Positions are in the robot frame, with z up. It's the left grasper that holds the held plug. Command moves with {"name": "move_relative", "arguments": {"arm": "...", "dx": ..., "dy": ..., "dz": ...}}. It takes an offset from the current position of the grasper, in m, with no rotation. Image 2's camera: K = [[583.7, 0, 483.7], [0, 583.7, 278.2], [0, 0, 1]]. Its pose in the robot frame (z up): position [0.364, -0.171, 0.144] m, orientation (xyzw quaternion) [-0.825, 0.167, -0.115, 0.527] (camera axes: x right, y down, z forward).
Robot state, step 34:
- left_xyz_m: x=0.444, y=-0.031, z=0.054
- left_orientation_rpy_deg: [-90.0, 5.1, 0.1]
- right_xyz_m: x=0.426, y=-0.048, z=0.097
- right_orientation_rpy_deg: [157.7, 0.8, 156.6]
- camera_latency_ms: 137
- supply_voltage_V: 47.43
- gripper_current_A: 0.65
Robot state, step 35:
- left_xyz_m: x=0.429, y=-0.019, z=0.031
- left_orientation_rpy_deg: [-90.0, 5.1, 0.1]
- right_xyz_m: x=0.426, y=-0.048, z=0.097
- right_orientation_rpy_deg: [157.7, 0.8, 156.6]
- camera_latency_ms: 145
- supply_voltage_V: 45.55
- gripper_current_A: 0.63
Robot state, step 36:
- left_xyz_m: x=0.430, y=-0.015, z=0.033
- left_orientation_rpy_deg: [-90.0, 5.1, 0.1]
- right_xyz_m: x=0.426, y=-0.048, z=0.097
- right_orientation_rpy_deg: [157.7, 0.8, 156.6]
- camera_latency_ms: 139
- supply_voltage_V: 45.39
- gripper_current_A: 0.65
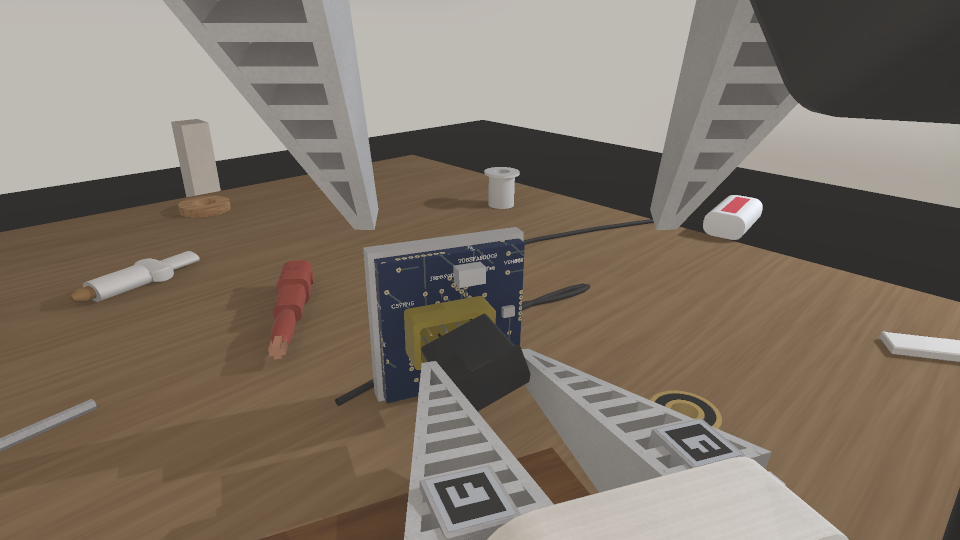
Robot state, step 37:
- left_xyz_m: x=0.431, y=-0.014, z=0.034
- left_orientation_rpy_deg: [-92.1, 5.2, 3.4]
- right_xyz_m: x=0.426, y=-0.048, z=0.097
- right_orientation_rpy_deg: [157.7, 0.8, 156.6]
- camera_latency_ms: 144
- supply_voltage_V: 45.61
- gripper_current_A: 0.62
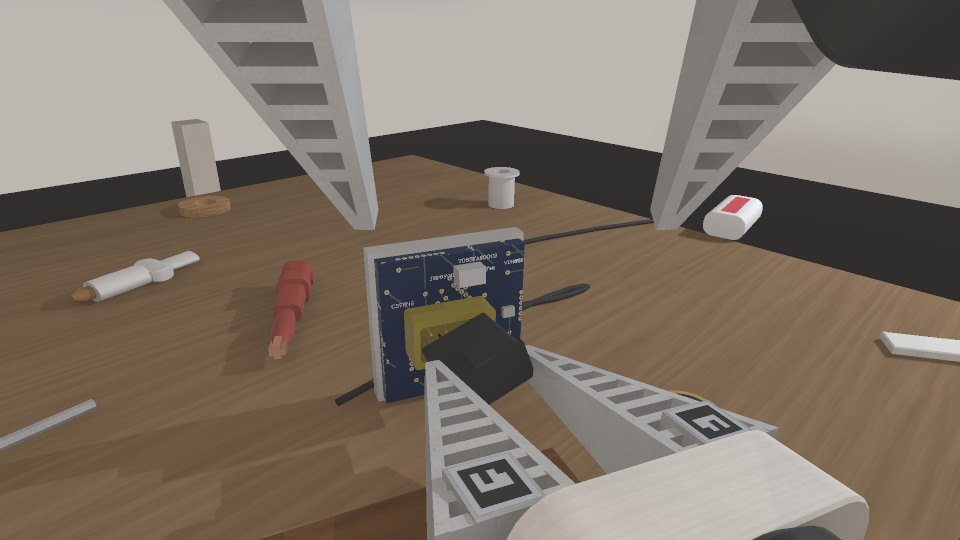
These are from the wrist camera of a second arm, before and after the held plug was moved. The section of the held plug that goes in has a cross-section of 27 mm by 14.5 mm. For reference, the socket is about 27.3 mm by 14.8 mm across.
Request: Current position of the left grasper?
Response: x=0.431, y=-0.014, z=0.034
